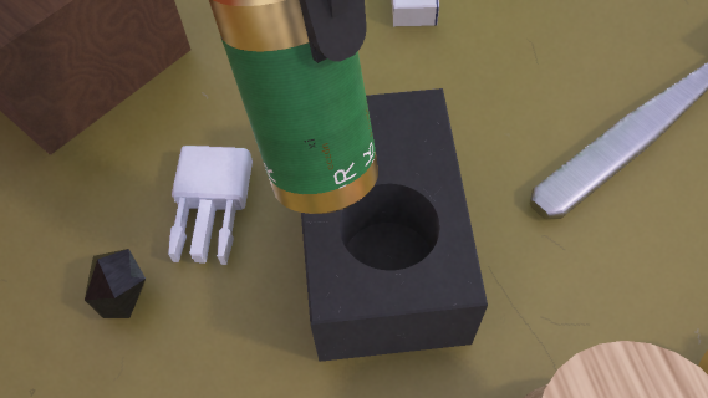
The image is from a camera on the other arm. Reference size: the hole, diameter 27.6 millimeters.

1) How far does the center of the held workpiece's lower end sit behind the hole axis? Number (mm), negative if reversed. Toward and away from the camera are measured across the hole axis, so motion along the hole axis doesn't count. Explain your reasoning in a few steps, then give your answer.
Bottom at (327, 184), hole at (389, 225)
Gap along the axis ≈ 25.2 mm
Pushed straight in, it lands at (333, 237)
Its miss has a component of 10.5 px toward the viewer
Scale that way ≈ 3.18 px/mm
Offset = 10.5 / 3.18 = 3.3 mm
Final answer: -3.3

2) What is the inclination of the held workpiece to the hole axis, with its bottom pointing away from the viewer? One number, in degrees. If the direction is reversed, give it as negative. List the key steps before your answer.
If it were straight, the held workpiece would be seen about 35° from end-on
It's seen about 53° from end-on
Its tail end leans 53 - 35 = 18° away from the viewer, so its bottom points toward the viewer
Final answer: -18

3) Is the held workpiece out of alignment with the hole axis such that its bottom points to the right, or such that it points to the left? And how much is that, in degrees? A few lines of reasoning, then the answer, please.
Bottom at (327, 184)
30 mm back along its center line: (297, 66)
If it were straight, that would be at (317, 94)
The difference has a component of 21.3 px to the left
At about 5.09 px/mm, that's 21.3 / 5.09 = 4.2 mm
Its tail end leans asin(4.2 / 30) = 8° that way, so its bottom points to the right
Final answer: 8° right
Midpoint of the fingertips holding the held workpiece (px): (304, 28)
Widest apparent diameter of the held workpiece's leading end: 89 px
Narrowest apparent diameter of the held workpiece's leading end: 55 px
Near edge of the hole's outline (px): (391, 270)
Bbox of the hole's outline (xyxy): [339, 183, 439, 270]
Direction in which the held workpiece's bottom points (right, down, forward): [0.15, 0.65, 0.75]
